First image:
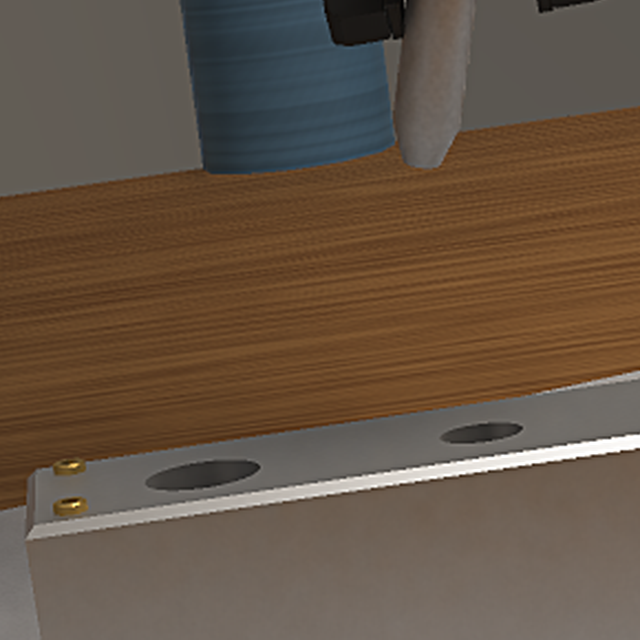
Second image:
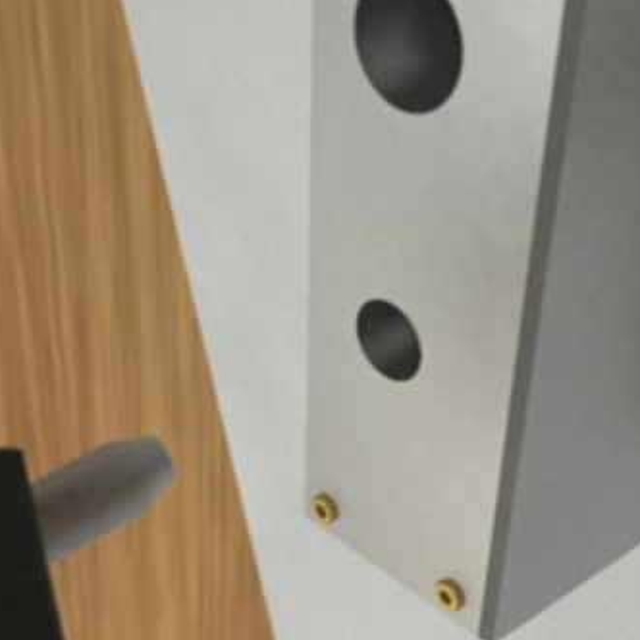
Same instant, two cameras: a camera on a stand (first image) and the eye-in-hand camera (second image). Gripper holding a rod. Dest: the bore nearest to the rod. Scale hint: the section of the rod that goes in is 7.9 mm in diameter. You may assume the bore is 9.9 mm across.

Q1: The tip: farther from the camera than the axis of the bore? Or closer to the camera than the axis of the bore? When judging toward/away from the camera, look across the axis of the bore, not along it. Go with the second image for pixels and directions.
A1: Closer
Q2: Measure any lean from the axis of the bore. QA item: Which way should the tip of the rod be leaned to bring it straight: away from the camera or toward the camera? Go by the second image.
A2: The tip should be leaned 17° away from the camera.
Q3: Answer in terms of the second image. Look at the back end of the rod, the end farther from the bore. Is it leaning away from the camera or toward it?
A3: Away
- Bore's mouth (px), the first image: (481, 433)
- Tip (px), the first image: (421, 162)
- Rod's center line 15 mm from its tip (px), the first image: (436, 37)
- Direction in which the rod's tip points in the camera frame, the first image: [-0.08, 0.91, 0.41]
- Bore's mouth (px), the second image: (387, 340)
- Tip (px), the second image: (164, 455)
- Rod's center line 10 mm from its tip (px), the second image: (75, 504)
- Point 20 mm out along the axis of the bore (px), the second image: (248, 416)
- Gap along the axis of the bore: 32.6 mm
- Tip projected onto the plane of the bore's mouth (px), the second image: (403, 326)
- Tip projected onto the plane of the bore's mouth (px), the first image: (455, 432)
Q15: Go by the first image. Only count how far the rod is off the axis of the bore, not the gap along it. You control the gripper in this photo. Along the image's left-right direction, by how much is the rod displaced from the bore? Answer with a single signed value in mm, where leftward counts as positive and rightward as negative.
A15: +3.0 mm
